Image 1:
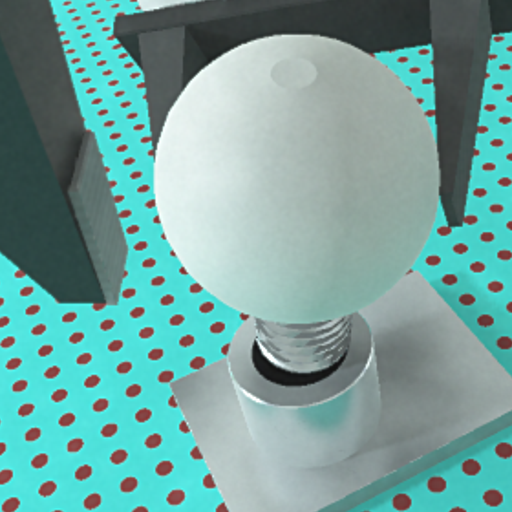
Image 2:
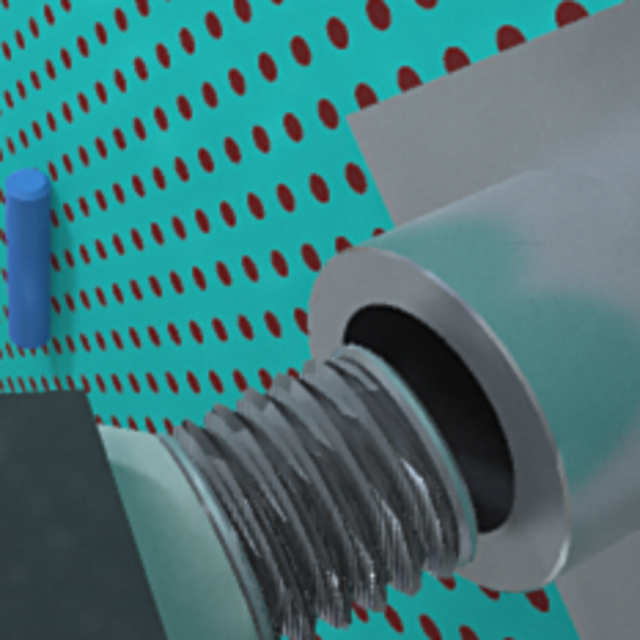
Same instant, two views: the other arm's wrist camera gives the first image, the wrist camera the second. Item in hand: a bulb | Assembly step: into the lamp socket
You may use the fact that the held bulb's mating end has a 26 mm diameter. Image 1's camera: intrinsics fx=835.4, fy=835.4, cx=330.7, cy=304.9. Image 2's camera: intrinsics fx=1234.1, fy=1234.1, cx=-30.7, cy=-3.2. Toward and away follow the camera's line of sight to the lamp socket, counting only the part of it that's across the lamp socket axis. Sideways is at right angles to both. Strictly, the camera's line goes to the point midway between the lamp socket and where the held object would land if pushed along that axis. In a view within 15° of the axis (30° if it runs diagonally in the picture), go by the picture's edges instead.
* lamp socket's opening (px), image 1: [299, 347]
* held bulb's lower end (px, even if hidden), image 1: [304, 333]
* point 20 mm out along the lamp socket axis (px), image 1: [288, 296]
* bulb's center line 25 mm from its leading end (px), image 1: [302, 279]
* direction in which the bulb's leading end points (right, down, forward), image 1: [-0.01, 0.55, 0.83]
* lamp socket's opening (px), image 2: [421, 416]
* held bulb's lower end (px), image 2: [407, 449]
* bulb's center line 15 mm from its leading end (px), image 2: [289, 506]
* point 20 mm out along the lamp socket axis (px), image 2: [279, 488]
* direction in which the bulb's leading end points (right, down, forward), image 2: [0.92, -0.36, 0.16]
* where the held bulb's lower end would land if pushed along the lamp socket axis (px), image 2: [433, 435]
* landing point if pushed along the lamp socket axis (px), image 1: [306, 342]

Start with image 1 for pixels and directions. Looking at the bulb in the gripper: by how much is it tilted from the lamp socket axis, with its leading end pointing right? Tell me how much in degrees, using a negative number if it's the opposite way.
-5

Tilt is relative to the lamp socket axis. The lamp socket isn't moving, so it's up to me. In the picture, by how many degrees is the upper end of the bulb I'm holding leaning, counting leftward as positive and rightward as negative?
-5°

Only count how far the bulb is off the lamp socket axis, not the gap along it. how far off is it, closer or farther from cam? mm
farther, 1.3 mm

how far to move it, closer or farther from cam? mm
closer, 1.3 mm

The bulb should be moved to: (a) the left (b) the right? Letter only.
a

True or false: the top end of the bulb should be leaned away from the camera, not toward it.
True

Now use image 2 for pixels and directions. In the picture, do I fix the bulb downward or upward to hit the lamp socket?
Fix it upward in the picture.

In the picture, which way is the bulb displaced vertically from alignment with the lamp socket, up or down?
Down
